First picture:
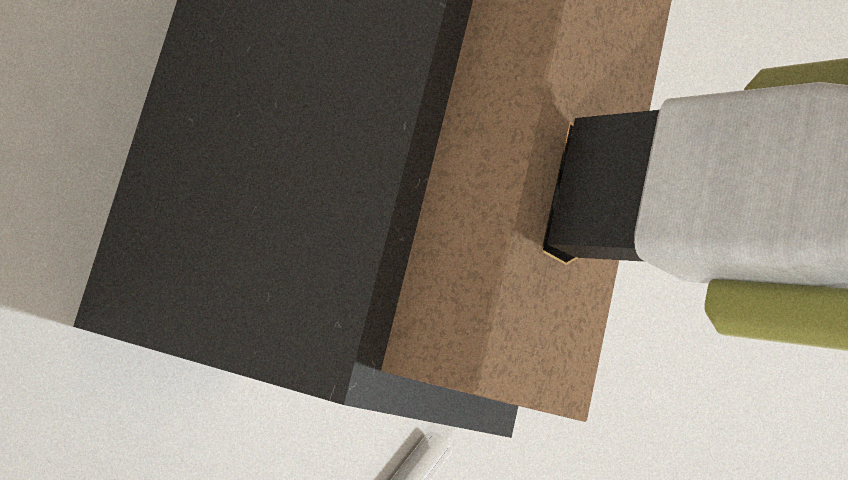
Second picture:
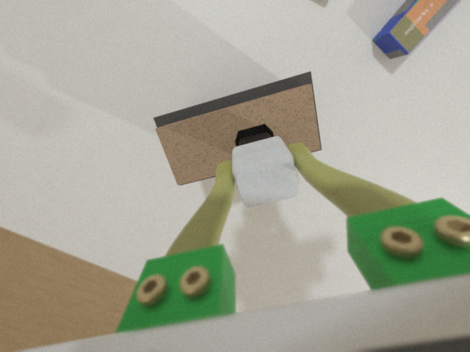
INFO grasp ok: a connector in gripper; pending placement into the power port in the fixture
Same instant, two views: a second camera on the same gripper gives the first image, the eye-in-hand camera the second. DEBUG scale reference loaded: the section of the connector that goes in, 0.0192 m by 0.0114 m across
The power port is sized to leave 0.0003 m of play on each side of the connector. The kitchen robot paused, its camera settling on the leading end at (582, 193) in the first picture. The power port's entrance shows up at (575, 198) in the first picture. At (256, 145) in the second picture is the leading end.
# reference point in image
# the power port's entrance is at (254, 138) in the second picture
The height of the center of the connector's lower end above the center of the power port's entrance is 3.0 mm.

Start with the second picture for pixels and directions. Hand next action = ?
Swing the connector's back end 2° left and 8° up in the image, pivoting on its leading end. Move the connector 1 mm left and 3 mm up in the image. Then push it straight in.

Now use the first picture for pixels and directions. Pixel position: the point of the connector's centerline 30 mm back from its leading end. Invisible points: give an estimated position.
(784, 190)

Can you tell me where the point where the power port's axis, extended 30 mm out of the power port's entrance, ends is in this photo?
(778, 207)

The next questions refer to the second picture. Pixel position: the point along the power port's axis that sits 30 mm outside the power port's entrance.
(258, 152)

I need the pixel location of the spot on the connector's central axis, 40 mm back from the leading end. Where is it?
(267, 185)

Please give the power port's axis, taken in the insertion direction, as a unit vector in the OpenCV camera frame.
[0.03, -0.34, 0.94]

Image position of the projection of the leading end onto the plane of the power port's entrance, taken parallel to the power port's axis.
(255, 144)

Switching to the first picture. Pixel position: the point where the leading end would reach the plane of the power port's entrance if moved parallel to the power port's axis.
(565, 192)
